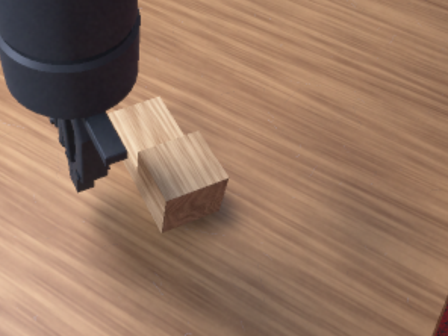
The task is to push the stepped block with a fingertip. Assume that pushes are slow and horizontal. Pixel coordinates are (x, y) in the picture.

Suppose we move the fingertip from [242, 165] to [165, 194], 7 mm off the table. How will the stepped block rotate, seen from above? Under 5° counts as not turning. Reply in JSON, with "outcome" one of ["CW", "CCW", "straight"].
{"outcome": "CW"}
